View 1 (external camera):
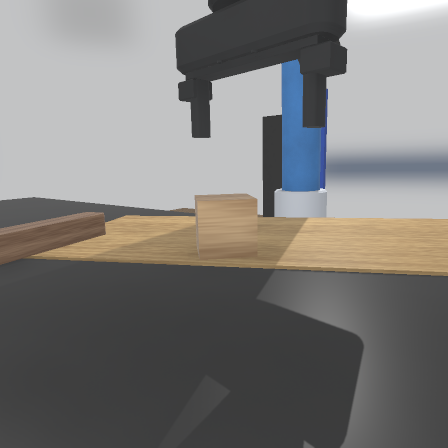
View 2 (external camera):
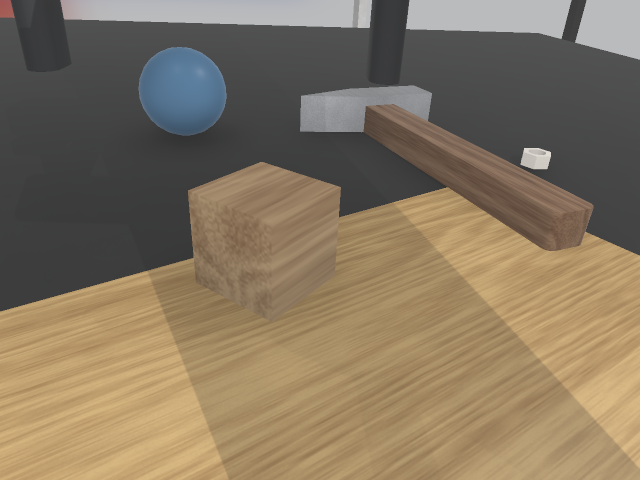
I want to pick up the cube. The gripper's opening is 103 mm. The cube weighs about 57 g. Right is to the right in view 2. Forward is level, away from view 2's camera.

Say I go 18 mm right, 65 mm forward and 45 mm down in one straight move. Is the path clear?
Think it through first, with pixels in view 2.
Path of the gripper's tip: (219, 72) to (282, 140)
Height above the table: 95 mm to 51 mm
Nothing is in the way.
Answer: Yes.
